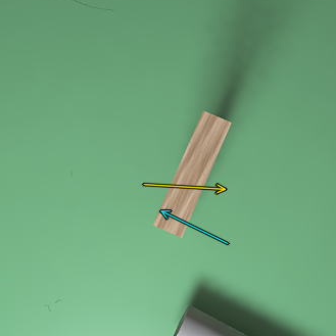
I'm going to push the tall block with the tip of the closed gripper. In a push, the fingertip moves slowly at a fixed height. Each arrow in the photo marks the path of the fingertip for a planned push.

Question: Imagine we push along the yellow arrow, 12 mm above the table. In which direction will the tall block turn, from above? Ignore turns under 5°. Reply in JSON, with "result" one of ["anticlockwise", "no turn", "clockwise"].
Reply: {"result": "anticlockwise"}
